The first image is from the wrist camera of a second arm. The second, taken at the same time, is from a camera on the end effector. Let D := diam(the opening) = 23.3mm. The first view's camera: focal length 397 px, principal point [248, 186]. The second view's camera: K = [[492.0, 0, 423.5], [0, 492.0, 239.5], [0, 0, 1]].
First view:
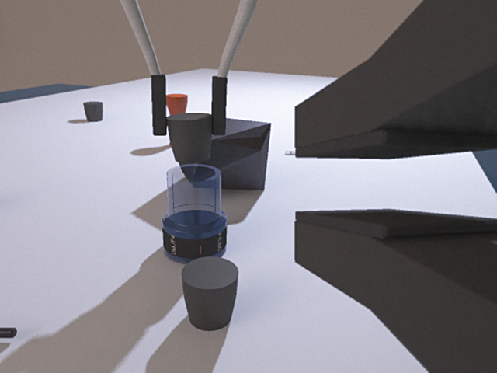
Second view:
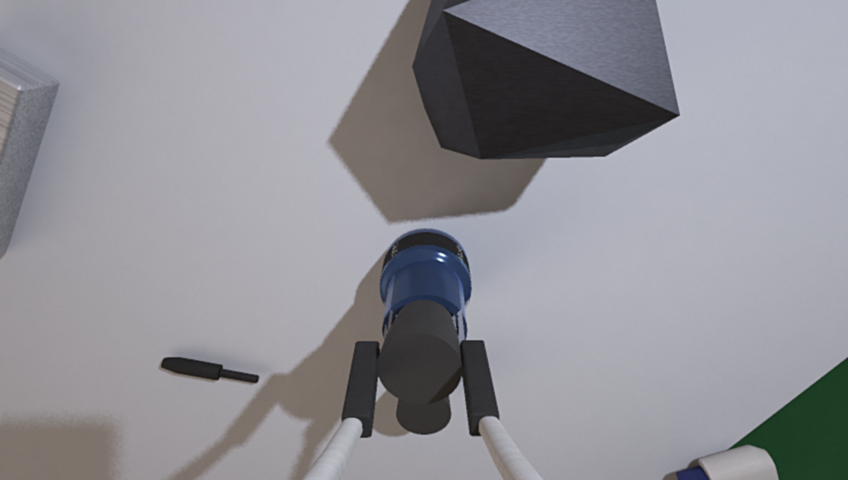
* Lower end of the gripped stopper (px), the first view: [192, 158]
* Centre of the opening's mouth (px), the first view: [193, 172]
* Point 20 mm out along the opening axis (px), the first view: [193, 136]
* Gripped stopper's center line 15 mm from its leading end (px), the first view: [190, 131]
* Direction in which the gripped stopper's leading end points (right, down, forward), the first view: [0.03, 0.94, 0.34]
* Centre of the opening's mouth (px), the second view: [424, 331]
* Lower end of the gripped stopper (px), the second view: [424, 325]
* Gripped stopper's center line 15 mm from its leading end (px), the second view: [421, 352]
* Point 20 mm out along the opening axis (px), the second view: [423, 370]
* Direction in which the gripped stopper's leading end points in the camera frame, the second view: [0.07, -0.38, 0.92]
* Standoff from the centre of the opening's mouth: 5.9 mm
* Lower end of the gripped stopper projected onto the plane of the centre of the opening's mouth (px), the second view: [424, 315]
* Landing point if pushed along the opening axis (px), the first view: [192, 168]
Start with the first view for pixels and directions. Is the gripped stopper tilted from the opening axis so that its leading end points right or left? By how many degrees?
3.4 degrees right
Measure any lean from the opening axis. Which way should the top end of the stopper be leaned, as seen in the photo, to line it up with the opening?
Right
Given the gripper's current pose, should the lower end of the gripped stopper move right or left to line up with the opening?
Right
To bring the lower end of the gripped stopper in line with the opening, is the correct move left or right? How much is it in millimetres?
0.7 mm right
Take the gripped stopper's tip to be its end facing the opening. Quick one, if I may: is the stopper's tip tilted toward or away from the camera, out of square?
Toward
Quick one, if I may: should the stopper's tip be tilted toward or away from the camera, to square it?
Away
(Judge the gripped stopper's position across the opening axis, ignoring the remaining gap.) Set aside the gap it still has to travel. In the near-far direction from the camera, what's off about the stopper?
It's too far from the camera.
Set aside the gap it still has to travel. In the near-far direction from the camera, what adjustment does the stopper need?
Move it nearer the camera.
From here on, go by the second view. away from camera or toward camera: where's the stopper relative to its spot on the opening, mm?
toward camera, 6.4 mm
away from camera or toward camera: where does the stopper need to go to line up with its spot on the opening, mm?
away from camera, 6.4 mm
